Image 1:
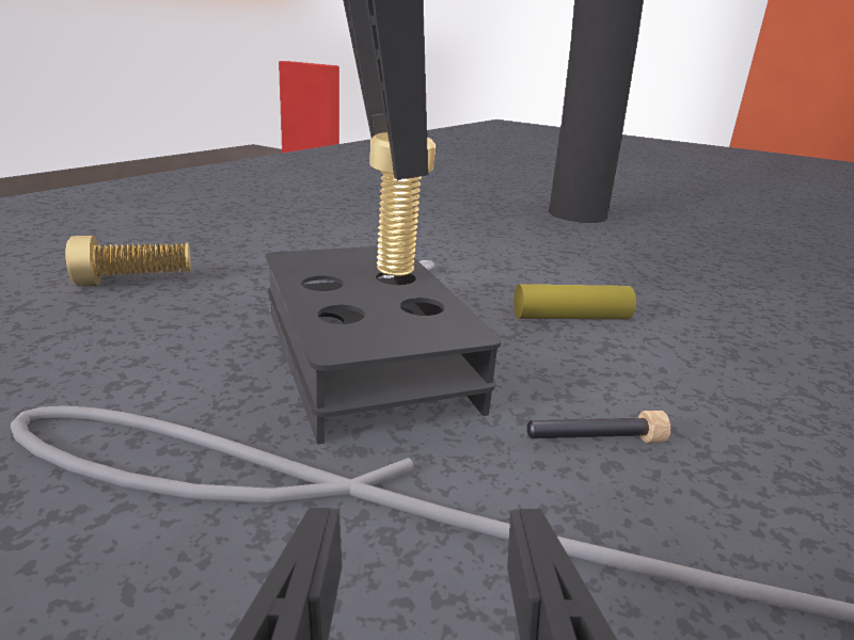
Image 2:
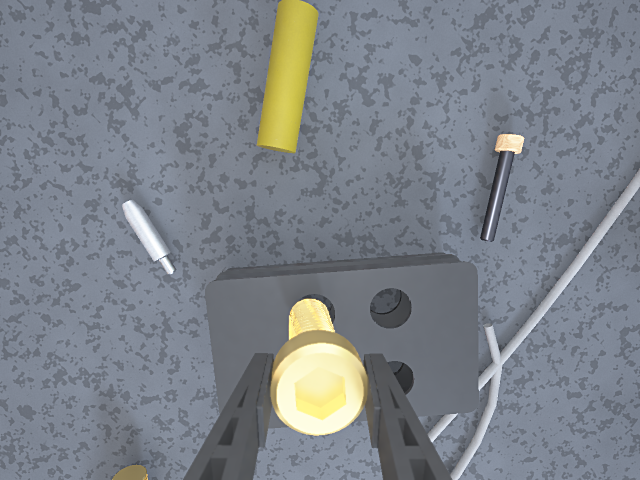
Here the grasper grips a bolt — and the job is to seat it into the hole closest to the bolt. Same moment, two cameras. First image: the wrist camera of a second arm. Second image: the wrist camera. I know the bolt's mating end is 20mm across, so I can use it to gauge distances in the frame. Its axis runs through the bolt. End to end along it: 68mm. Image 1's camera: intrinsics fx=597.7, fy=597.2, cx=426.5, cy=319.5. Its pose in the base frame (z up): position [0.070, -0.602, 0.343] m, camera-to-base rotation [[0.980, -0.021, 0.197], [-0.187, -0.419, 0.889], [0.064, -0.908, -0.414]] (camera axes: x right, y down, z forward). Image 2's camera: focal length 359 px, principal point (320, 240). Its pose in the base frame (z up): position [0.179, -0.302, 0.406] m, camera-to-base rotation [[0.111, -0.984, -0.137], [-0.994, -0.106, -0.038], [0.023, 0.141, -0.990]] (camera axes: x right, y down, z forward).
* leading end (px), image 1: (395, 269)
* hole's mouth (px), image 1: (396, 277)
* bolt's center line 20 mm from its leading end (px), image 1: (397, 233)
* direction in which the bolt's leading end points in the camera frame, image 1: [-0.08, 0.88, 0.47]
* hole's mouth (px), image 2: (314, 314)
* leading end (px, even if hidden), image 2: (309, 316)
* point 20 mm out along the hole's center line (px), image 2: (314, 329)
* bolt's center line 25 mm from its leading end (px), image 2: (312, 337)
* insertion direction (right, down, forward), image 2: [-0.02, -0.14, 0.99]
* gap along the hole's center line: 3.9 mm
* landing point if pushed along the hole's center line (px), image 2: (309, 314)
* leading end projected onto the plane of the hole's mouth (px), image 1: (395, 276)
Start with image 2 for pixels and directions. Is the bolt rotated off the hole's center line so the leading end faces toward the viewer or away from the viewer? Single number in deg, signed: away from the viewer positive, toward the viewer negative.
0
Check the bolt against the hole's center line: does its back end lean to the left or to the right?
right
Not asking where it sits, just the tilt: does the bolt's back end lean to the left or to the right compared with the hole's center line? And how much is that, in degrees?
3° right
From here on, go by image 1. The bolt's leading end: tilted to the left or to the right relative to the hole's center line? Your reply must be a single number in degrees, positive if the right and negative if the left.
-1
